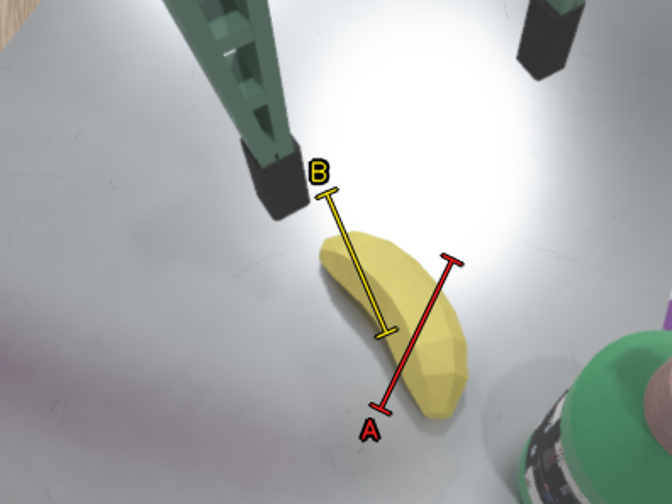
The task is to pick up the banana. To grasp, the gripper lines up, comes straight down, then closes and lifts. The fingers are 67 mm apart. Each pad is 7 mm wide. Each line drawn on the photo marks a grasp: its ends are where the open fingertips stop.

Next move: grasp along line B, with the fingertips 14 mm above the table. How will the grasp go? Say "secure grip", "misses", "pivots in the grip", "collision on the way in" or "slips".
collision on the way in
